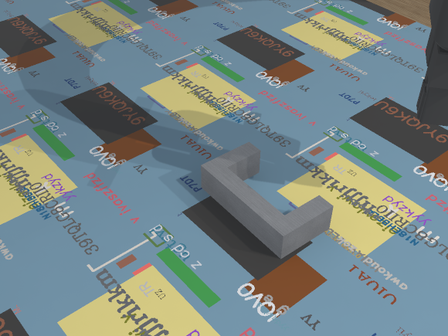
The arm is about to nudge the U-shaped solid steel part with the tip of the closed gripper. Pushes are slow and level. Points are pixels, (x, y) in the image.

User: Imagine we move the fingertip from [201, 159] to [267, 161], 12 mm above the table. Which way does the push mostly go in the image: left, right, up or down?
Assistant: right

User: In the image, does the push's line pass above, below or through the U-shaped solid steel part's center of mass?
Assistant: Above it

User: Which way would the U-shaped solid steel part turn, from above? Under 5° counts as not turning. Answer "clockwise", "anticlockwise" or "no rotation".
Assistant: clockwise
